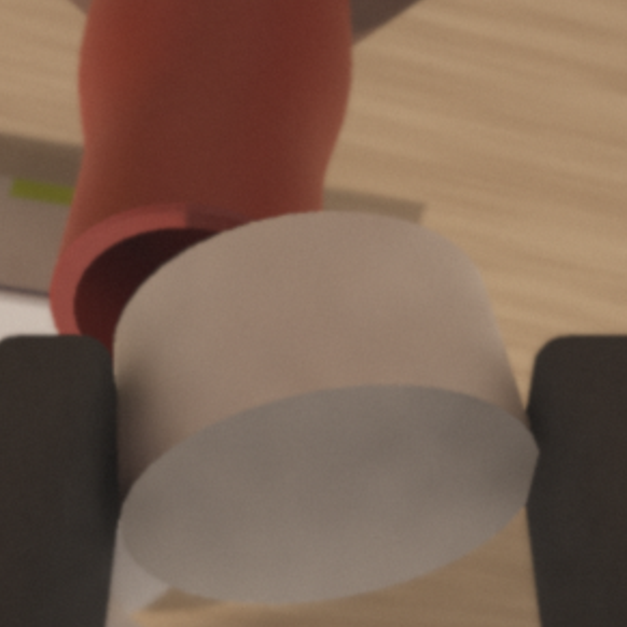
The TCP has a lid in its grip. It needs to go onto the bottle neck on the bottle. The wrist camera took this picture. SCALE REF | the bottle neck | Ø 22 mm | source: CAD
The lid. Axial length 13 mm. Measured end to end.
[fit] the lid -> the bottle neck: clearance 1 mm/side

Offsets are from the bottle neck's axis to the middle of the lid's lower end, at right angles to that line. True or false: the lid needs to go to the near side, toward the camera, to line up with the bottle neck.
False
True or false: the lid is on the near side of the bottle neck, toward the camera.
True
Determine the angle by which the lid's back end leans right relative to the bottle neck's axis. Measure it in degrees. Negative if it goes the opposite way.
+9
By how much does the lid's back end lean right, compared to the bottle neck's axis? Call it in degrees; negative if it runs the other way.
+9
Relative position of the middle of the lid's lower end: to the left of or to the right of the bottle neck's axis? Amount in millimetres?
8.8 mm right
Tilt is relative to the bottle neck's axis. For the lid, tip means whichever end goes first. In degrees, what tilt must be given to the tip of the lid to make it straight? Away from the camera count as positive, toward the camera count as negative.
+9°
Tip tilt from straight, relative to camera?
9° toward the camera.
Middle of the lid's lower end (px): x=303, y=334
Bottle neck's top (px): x=187, y=314
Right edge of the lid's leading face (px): x=483, y=320
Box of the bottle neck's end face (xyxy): [54, 211, 319, 405]
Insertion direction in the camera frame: [-0.01, -0.56, 0.83]
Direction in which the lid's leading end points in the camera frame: [-0.15, -0.68, 0.72]
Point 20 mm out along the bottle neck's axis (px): x=161, y=529
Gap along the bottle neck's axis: 8.6 mm
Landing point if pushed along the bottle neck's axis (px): x=303, y=254
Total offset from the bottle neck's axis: 11.2 mm
